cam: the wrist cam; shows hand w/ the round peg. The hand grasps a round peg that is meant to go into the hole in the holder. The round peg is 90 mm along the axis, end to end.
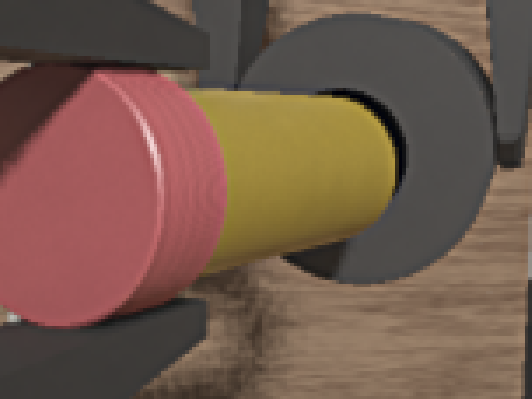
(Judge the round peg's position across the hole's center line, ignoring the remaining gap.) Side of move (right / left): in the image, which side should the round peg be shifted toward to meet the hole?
Left

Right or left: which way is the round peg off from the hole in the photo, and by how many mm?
Right, 2.5 mm

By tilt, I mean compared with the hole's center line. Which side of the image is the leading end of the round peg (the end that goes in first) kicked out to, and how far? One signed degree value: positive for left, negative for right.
-12°

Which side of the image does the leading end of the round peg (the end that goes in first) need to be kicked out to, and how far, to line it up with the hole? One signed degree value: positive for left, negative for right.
12°

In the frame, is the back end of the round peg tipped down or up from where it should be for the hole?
up

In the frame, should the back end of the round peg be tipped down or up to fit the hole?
down
